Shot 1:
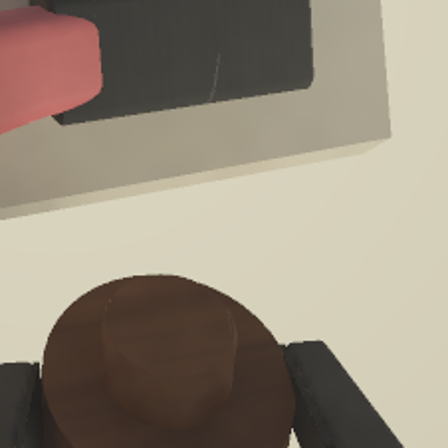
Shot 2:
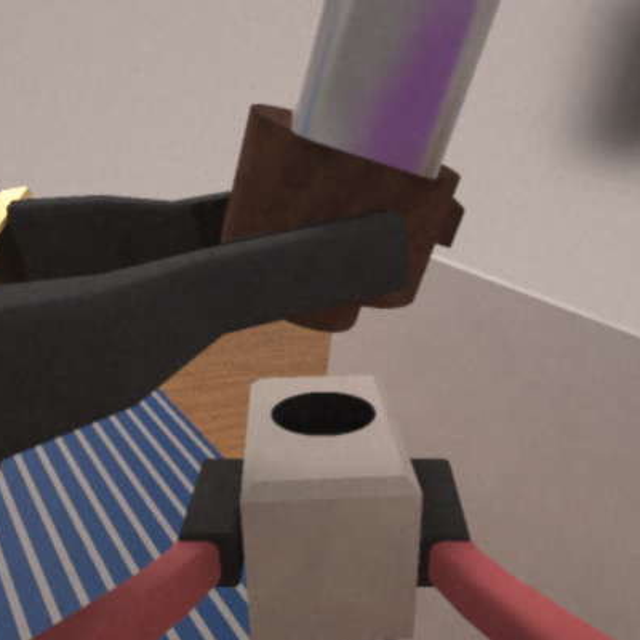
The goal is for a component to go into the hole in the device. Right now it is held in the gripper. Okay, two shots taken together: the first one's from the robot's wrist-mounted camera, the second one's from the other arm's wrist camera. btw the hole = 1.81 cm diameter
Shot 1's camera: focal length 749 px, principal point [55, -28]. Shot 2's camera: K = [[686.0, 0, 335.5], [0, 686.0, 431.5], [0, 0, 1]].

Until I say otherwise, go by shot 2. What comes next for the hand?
Tilt the component's tail end 17° left and 3° farther from the camera, pivoting on its leading end. Shift the component 2.5 mm right and 4.7 mm farther from the camera. Then push it straight in.
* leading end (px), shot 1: [169, 321]
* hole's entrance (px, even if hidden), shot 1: [181, 147]
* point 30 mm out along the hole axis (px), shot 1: [206, 378]
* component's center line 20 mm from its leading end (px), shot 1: [160, 437]
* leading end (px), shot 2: [306, 310]
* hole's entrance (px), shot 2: [323, 412]
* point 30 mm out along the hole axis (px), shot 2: [321, 239]
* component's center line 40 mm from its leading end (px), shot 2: [391, 28]
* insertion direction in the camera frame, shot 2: [0.00, 0.89, 0.45]
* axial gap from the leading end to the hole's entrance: 19.9 mm
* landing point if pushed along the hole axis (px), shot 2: [309, 424]
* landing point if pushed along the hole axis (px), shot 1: [151, 161]
